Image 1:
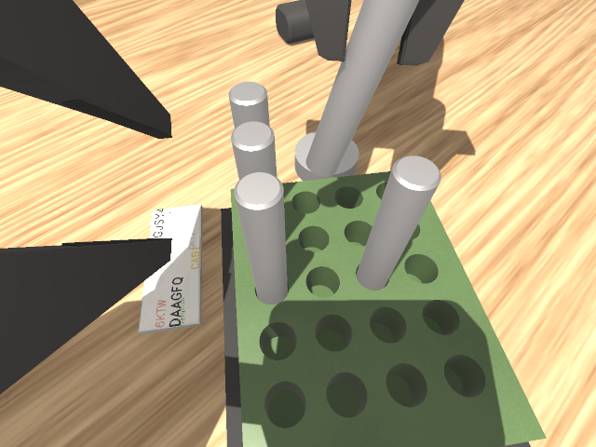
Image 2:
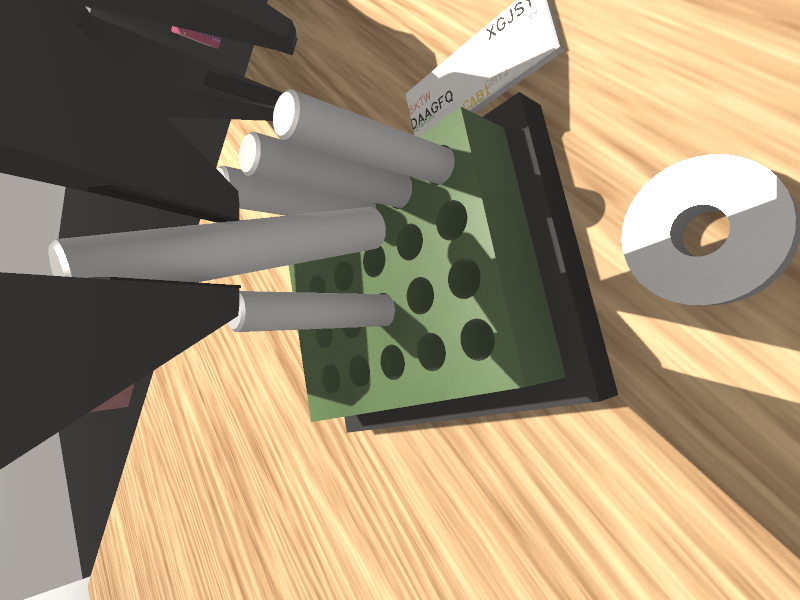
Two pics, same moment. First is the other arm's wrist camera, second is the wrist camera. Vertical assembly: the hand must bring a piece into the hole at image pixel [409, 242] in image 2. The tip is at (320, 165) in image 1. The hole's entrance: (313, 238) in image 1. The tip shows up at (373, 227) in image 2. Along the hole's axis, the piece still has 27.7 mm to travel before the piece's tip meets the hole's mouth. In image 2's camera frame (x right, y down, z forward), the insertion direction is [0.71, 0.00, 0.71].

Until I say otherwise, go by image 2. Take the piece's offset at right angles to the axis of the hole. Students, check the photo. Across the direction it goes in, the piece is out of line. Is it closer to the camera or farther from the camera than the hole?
Closer
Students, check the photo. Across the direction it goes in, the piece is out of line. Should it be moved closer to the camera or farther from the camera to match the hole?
Farther
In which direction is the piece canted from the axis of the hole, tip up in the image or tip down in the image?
up
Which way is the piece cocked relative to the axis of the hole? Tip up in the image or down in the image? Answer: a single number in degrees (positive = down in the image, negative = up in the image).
-13
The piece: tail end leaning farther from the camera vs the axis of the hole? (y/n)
no
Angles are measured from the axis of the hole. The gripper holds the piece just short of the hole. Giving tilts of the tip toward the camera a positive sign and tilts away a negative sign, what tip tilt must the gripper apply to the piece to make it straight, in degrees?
+3°
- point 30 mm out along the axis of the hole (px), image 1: (318, 189)
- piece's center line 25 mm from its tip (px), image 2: (296, 239)
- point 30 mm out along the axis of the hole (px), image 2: (337, 232)
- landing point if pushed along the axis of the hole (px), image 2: (439, 238)
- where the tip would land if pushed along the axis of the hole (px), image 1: (316, 212)
